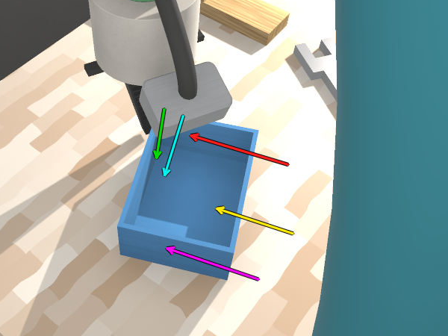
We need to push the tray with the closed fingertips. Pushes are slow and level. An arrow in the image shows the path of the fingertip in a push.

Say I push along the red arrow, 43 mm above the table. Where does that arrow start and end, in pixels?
From [287, 164] to [191, 135]

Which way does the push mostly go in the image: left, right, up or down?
left

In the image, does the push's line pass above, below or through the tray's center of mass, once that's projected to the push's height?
Above it

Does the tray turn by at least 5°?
Yes
